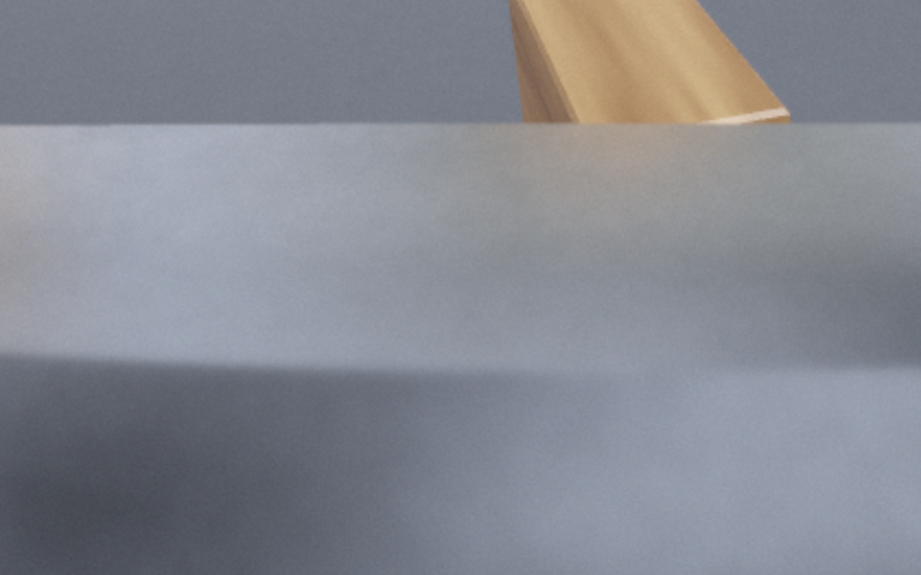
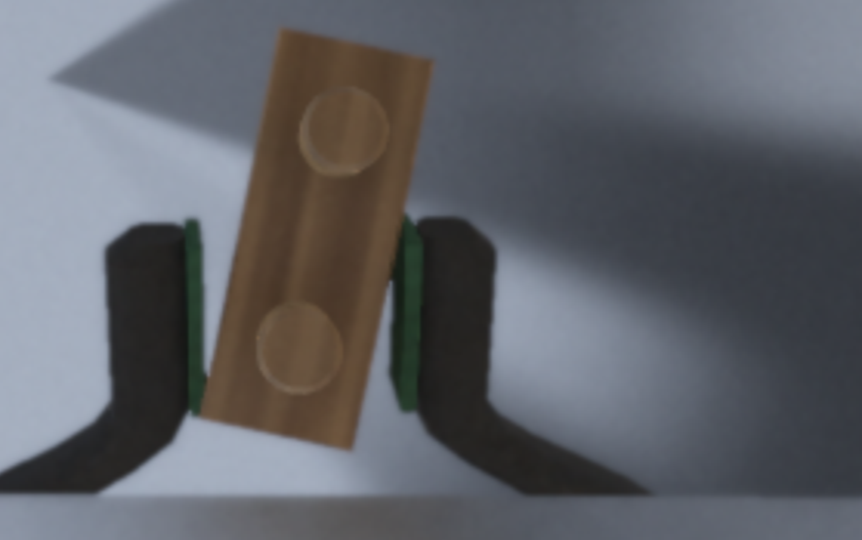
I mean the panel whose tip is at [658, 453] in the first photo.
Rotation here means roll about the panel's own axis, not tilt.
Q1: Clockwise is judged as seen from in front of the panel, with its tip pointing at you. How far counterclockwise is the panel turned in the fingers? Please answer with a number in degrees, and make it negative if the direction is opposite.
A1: -13
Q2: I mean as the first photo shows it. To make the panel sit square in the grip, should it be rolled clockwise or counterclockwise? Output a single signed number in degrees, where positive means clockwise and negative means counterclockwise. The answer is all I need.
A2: 13
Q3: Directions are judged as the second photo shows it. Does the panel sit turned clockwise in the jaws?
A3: yes
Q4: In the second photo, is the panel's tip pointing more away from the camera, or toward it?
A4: toward
